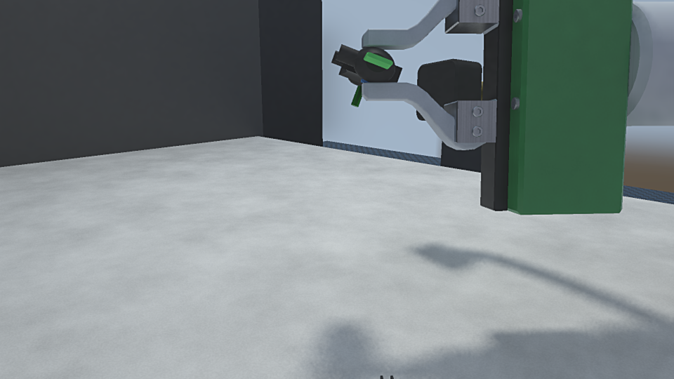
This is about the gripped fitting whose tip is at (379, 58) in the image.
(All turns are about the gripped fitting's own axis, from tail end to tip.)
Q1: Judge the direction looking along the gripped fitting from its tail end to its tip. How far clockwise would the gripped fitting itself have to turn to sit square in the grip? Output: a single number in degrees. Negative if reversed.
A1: 21
